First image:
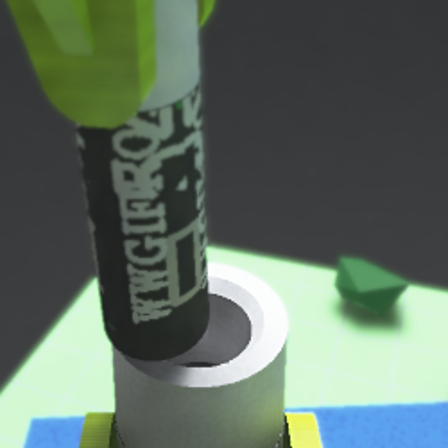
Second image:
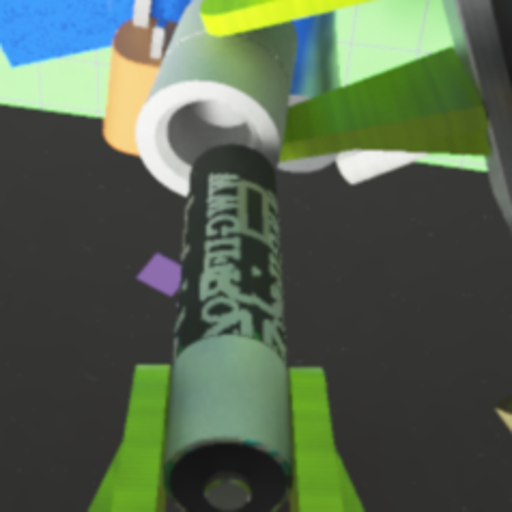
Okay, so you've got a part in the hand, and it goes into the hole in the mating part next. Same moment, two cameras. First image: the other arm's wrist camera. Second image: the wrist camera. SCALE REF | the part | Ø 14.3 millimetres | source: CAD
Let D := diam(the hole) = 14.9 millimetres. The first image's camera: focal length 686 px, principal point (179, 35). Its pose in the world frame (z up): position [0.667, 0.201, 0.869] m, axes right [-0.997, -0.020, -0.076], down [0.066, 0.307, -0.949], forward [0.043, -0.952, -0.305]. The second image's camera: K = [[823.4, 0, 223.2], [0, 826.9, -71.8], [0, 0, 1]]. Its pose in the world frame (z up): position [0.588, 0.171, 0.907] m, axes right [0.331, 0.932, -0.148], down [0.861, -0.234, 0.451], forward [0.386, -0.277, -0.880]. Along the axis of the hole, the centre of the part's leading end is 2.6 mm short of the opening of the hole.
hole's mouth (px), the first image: (198, 317)
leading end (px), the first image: (156, 316)
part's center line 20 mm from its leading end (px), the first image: (145, 198)
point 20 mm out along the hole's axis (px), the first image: (197, 190)
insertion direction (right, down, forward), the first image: [0.02, 0.95, 0.31]
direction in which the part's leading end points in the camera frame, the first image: [0.05, 0.90, 0.44]
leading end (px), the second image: (232, 178)
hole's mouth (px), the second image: (207, 143)
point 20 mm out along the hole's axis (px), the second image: (181, 231)
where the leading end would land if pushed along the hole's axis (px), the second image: (234, 167)
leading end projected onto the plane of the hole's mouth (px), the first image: (156, 332)
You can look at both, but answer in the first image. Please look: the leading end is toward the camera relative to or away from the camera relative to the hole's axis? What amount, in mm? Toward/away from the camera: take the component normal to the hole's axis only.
3 mm toward
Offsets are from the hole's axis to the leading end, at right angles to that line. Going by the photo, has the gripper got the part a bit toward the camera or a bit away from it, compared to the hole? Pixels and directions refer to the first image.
A bit toward the camera, 3 mm.
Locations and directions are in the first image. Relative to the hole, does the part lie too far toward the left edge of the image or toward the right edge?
It lies too far toward the left edge.
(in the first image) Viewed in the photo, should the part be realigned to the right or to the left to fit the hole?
Right
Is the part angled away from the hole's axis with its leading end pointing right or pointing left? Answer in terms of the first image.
right
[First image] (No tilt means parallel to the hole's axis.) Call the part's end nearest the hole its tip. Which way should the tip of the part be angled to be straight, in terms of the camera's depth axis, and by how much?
Toward the camera, 8°
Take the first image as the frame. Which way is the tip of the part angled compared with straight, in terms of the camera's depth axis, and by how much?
Away from the camera, 8°
